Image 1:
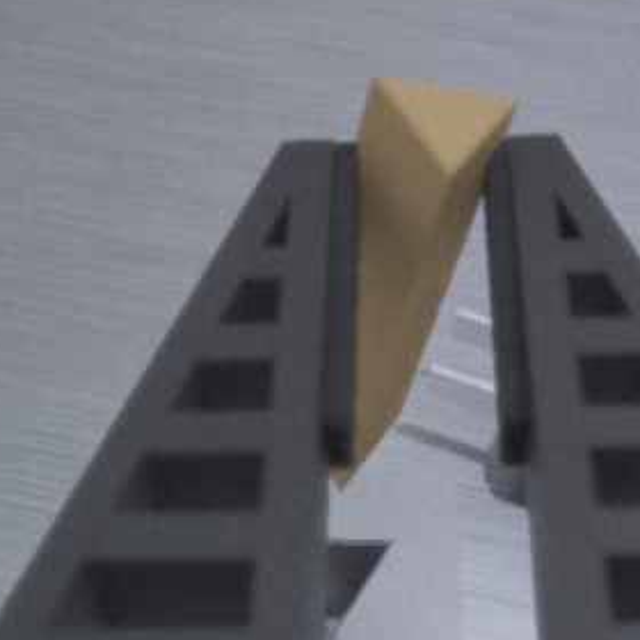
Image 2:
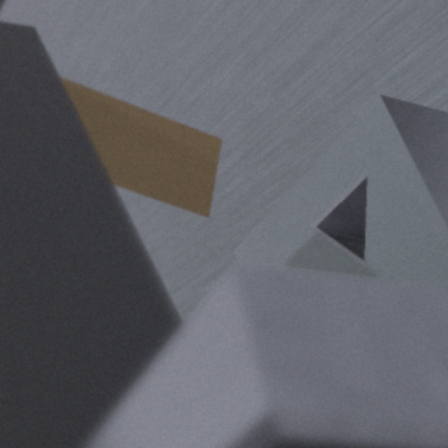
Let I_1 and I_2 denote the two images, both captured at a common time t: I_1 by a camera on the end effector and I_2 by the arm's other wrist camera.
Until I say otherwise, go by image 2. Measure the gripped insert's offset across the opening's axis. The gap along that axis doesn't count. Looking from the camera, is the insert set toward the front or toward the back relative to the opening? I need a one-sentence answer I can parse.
It is set toward the back.
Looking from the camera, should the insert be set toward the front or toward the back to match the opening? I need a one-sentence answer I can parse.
It should be set toward the front.
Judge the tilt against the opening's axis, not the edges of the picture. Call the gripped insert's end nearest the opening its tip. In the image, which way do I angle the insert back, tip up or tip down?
Tip up
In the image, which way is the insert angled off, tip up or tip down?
Tip down
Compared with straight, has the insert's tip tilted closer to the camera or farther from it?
Farther from the camera.
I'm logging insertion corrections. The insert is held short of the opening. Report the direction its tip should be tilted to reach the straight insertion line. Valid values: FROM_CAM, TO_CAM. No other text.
TO_CAM
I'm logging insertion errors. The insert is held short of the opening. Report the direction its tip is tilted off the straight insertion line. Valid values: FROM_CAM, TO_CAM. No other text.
FROM_CAM
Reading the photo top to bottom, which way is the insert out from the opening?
Toward the top
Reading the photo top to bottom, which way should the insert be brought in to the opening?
Toward the bottom
